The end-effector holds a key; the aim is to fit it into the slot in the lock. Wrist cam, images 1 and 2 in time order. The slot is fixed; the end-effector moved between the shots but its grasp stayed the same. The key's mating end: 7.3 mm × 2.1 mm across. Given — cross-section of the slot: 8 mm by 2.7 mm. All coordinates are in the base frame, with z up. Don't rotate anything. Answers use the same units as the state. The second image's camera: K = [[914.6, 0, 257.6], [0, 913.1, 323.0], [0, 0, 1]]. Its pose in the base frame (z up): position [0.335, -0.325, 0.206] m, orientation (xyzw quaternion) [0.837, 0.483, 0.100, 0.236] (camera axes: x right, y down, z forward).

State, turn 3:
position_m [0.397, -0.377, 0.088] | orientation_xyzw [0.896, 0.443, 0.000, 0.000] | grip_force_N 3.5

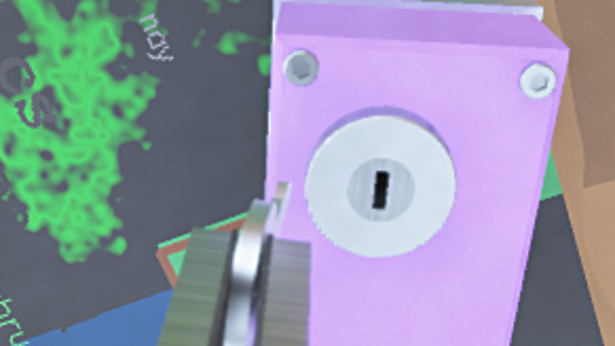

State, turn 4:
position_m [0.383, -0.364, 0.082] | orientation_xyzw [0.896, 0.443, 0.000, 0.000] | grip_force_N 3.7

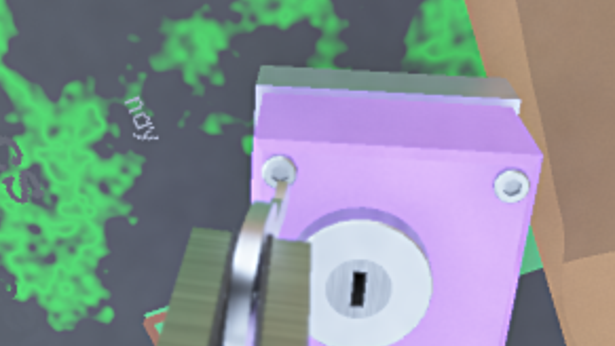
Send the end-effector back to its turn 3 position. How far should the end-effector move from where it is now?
[0.014, -0.013, 0.006]
